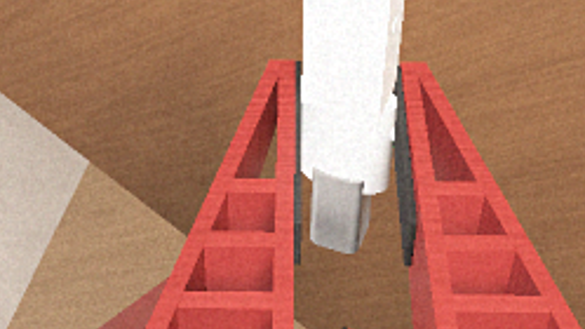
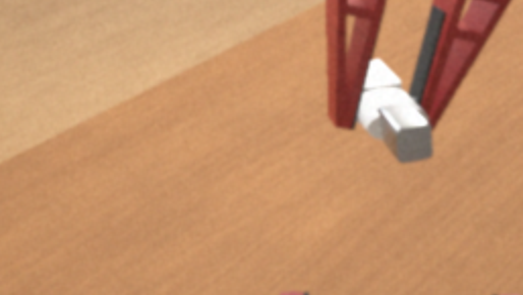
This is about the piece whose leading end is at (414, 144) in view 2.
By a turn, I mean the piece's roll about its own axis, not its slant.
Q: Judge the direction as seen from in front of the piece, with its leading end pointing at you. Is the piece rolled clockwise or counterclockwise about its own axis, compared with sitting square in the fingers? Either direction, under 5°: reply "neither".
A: Counterclockwise
